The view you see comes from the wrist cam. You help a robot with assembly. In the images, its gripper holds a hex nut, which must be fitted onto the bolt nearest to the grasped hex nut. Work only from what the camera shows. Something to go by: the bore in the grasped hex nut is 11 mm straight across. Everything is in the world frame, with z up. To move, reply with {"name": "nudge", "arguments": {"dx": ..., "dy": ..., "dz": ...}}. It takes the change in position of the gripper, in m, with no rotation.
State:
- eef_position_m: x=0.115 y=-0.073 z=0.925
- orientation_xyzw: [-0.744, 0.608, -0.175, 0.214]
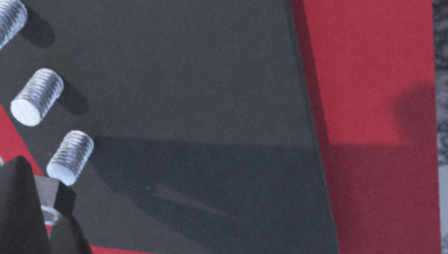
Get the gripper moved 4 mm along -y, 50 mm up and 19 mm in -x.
{"name": "nudge", "arguments": {"dx": -0.019, "dy": -0.004, "dz": 0.050}}
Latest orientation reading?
[-0.744, 0.608, -0.175, 0.214]
